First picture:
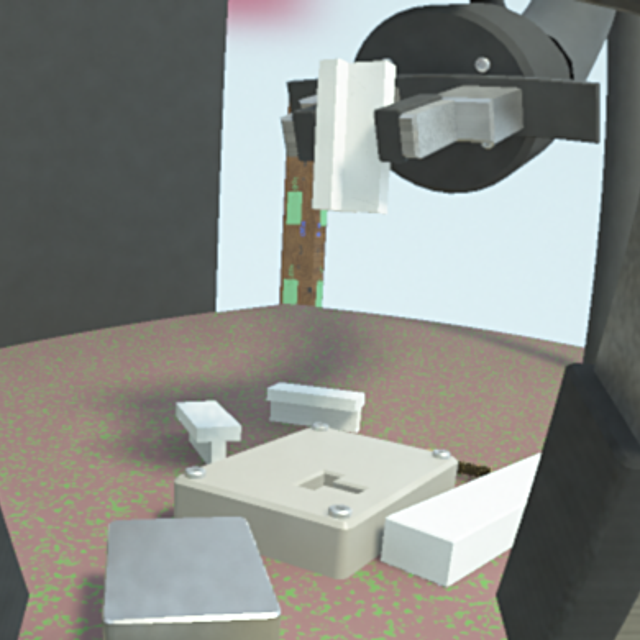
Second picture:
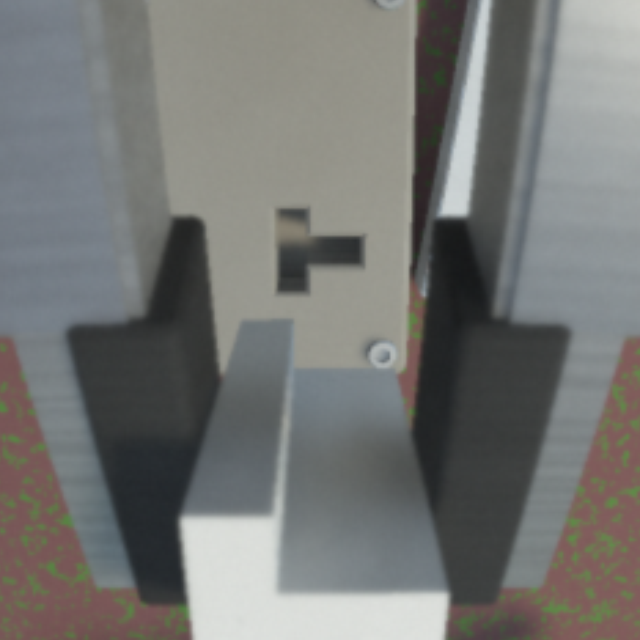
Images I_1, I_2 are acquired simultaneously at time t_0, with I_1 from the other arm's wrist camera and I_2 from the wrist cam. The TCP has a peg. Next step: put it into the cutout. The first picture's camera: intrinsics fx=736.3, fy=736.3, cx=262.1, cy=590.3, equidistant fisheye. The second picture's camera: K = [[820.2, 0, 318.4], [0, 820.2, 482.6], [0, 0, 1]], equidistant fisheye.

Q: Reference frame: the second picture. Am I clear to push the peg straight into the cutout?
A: Yes. It's lined up and straight, so push it straight in.
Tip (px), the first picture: (354, 211)
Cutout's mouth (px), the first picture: (335, 483)
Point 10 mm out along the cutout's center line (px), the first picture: (337, 451)
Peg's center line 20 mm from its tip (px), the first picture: (358, 142)
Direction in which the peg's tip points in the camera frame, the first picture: [-0.04, 0.89, 0.46]
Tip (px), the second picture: (319, 391)
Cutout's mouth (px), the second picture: (318, 251)
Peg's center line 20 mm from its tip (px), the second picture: (318, 471)
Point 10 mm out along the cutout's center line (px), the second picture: (318, 261)
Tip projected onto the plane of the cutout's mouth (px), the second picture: (319, 251)
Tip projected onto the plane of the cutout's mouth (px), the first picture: (335, 483)
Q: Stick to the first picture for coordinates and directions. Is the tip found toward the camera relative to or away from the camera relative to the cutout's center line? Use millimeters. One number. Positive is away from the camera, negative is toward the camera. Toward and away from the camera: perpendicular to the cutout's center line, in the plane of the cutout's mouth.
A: -0.1
